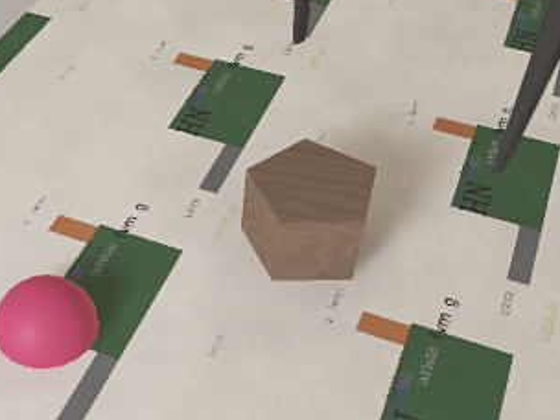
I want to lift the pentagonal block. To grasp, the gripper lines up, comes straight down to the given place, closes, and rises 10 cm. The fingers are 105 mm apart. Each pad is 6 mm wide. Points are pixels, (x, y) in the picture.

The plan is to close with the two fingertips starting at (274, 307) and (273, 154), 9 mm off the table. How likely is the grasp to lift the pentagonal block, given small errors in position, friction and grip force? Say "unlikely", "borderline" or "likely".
borderline
